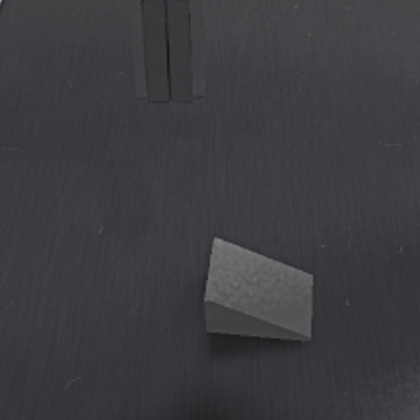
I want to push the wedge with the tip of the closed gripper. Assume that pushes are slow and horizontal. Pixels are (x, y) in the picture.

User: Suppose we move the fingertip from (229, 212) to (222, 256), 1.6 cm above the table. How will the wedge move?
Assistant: It slides, and turns counterclockwise by about 20° (seen from above).

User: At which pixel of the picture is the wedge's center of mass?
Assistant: (248, 292)

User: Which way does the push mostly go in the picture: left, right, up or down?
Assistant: down
